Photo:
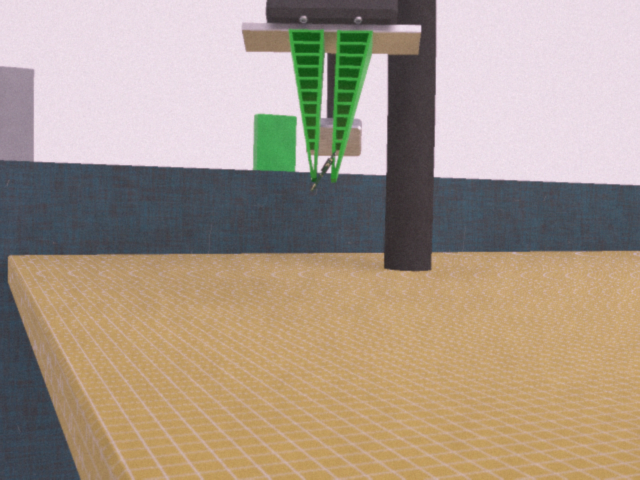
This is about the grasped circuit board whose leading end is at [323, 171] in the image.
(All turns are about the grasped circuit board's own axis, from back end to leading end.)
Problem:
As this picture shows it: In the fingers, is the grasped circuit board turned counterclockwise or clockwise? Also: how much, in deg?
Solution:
clockwise, 30 deg
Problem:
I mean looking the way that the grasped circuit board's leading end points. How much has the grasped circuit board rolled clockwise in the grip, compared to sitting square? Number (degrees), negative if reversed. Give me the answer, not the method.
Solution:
-30
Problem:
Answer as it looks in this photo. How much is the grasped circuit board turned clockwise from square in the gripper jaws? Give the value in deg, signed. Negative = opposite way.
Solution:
30
